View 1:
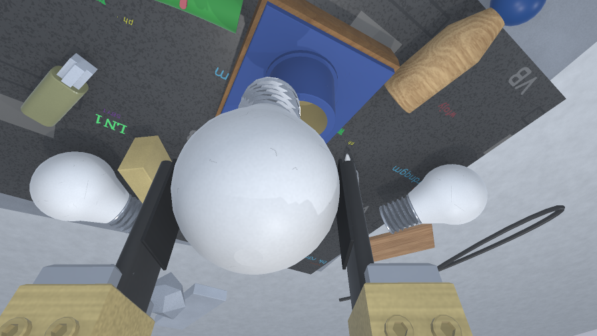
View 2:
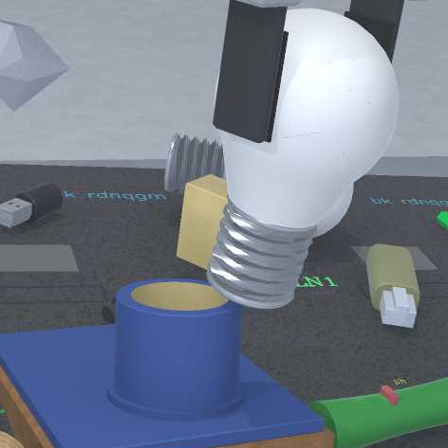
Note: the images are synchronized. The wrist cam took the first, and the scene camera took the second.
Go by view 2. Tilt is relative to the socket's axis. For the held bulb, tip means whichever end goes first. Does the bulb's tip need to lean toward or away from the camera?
It needs to lean toward the camera.
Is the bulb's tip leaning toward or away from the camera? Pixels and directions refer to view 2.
It's leaning away from the camera.
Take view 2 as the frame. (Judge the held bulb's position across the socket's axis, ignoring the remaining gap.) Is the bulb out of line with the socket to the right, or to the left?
right
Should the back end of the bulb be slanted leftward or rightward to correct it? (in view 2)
It should be slanted leftward.
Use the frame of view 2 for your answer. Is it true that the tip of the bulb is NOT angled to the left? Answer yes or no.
no
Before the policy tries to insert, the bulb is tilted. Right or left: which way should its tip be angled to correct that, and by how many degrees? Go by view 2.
Right, 12 degrees
